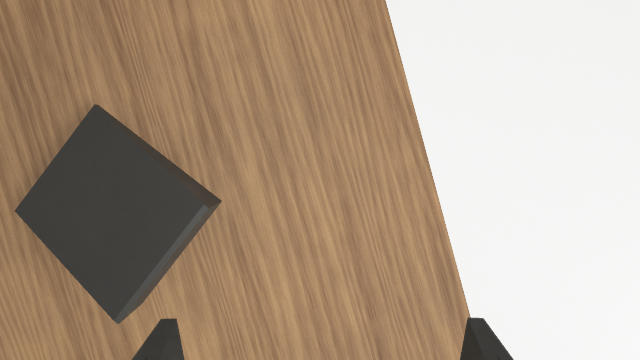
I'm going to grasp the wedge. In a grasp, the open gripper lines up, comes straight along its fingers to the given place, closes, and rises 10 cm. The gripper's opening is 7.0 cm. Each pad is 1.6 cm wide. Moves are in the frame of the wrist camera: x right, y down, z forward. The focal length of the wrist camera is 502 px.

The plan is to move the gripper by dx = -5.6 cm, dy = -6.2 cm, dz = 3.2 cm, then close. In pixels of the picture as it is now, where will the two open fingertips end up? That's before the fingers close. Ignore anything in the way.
(30, 110) and (255, 109)

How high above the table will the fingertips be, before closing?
2.8 cm

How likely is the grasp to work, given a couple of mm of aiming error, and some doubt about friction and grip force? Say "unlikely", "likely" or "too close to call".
unlikely

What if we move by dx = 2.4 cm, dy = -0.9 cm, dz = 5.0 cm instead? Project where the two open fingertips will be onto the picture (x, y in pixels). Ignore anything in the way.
(289, 268) and (490, 268)

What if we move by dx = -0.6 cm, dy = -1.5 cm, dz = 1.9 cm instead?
(179, 267) and (424, 266)

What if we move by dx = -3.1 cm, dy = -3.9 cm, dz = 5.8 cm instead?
(140, 184) and (332, 184)

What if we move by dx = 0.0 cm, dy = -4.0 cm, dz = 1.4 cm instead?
(195, 179) and (448, 178)
